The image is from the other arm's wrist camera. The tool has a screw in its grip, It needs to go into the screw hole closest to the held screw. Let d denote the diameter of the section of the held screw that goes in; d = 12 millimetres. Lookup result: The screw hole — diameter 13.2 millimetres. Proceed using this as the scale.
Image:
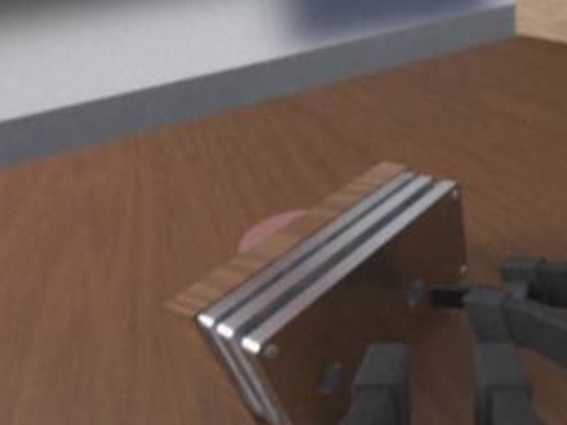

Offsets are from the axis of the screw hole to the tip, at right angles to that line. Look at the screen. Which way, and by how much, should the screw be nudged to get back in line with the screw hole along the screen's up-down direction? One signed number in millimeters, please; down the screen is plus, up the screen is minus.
+2 mm

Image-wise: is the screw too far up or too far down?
Too far up

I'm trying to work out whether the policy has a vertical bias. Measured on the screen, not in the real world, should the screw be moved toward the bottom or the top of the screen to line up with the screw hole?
Bottom

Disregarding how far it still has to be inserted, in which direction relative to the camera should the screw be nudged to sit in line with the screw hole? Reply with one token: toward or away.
away

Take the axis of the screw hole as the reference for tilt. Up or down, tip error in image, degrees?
Down 13°

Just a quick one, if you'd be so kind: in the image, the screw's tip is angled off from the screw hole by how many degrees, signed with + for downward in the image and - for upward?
+13°

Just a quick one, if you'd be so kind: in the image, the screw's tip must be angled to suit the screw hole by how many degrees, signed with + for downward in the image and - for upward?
-13°
